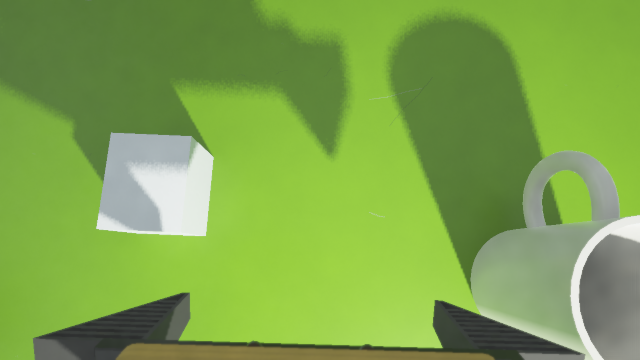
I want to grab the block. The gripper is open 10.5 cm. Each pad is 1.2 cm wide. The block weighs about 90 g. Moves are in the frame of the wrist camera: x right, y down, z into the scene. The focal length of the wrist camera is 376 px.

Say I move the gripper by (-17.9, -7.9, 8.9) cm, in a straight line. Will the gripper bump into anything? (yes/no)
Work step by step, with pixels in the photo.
Path of the gripper's tip: (312, 309) to (47, 144)
Height above the table: 7.0 cm to -0.5 cm
After 14.5 cm, a finger hits the block at (200, 176).
Answer: yes

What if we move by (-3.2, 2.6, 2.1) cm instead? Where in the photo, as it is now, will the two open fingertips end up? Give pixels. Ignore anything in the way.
(139, 344) and (355, 350)

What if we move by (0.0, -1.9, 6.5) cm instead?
(227, 238) and (401, 244)

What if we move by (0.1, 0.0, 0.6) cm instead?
(197, 301) and (432, 308)

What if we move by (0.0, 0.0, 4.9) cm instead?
(220, 276) and (407, 282)

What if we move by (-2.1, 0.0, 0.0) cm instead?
(141, 305) and (385, 312)
